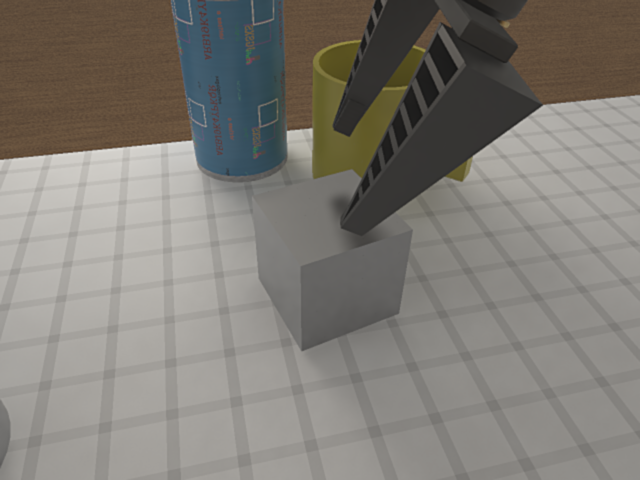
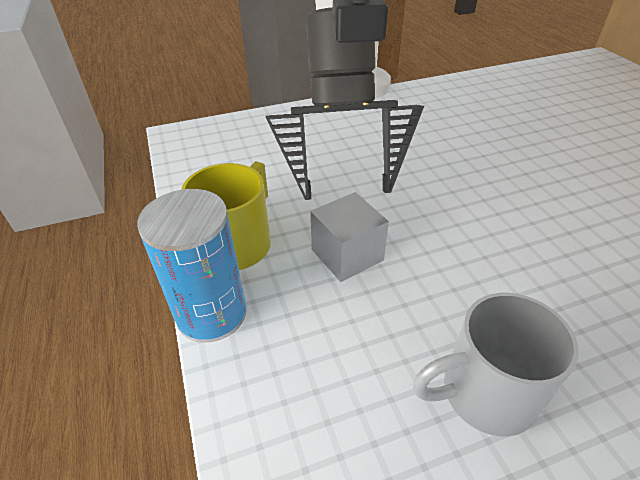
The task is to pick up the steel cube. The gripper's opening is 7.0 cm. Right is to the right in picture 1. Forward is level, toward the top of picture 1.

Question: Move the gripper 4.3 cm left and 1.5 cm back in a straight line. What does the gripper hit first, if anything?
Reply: Nothing
